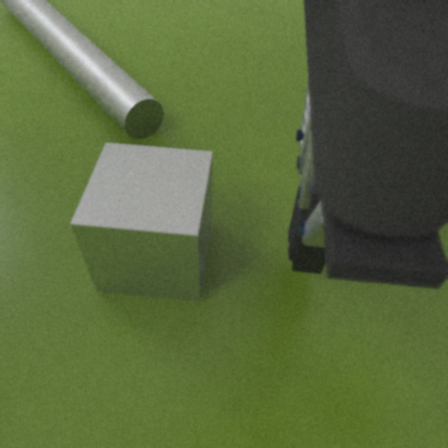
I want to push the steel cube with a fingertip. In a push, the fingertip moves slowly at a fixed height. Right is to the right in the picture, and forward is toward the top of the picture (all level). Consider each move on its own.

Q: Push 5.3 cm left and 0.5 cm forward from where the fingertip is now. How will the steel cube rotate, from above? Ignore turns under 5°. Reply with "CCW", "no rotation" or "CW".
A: no rotation

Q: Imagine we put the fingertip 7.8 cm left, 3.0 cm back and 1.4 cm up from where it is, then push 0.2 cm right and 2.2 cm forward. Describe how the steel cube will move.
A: It slides, and turns clockwise by about 20° (seen from above).

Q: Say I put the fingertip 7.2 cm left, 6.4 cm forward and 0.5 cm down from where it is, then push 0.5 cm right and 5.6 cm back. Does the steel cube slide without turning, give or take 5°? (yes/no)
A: no

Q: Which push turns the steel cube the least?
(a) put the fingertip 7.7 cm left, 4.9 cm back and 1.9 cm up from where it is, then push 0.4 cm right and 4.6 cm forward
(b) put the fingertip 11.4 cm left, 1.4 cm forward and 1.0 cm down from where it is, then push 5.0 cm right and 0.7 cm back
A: (b)
